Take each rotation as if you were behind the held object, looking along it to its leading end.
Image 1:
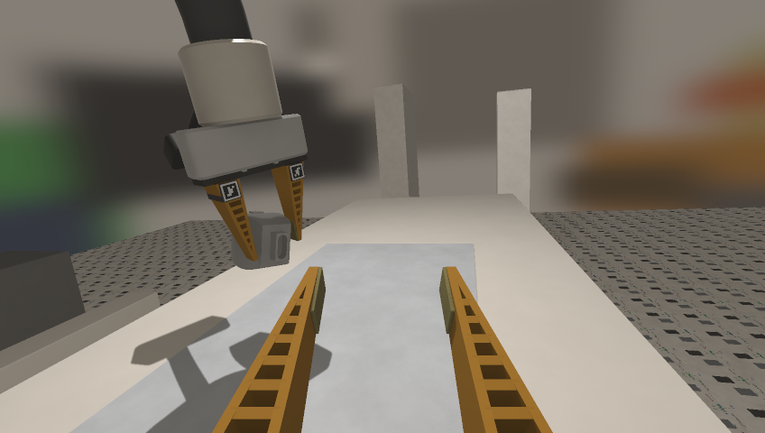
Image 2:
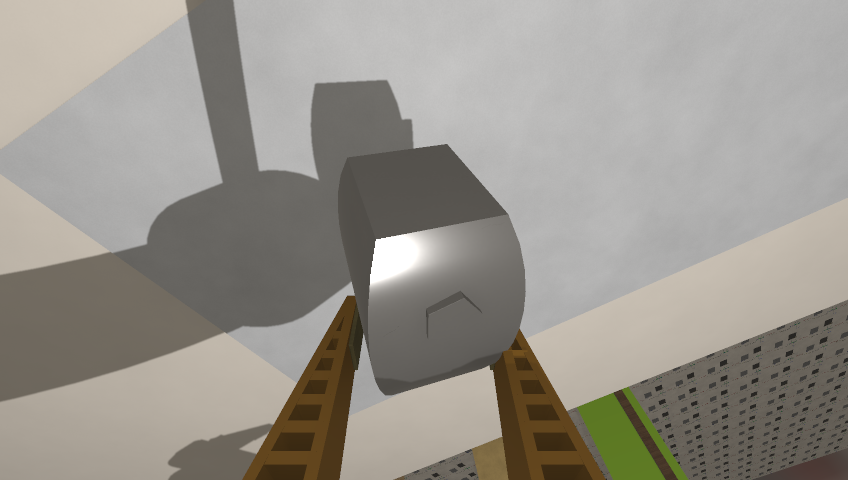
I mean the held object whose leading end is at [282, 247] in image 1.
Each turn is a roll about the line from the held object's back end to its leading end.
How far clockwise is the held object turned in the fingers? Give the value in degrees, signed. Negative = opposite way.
-18
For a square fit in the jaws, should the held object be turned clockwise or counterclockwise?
clockwise
